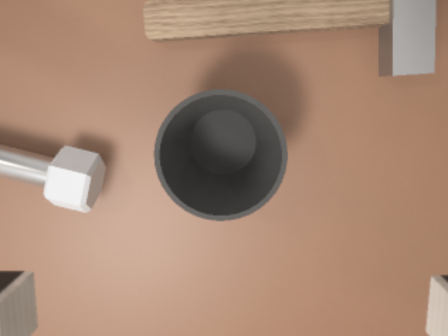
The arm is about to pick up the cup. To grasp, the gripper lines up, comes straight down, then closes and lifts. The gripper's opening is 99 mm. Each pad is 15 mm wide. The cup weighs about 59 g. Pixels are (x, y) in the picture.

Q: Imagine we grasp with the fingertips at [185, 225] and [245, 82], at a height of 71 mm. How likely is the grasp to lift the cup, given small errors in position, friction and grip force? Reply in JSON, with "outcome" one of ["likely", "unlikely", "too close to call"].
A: {"outcome": "too close to call"}
